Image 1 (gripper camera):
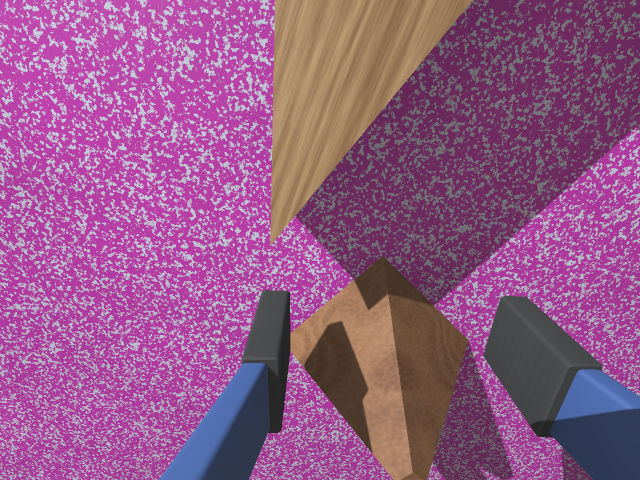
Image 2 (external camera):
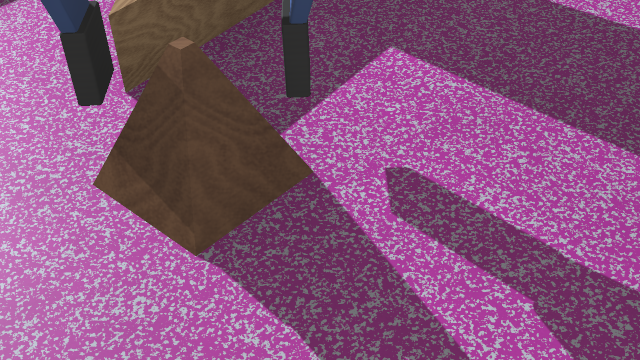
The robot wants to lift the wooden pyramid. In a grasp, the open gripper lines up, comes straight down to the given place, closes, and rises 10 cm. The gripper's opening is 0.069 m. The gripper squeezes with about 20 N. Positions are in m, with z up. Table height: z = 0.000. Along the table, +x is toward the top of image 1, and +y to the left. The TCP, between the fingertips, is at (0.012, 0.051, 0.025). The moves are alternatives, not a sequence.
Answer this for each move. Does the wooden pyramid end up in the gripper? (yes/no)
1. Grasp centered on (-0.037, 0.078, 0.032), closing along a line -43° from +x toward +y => no
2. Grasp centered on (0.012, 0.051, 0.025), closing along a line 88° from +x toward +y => no
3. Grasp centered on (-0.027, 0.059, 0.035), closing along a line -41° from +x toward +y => yes
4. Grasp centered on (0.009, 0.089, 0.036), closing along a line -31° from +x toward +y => no
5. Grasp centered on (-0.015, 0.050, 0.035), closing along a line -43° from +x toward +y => yes
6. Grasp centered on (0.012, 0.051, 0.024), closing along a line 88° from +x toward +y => no
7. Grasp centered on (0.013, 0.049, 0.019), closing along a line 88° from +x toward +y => no
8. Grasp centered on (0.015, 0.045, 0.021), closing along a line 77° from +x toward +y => no
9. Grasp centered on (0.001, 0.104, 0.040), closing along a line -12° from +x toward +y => no
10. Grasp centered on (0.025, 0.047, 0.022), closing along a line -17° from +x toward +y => no
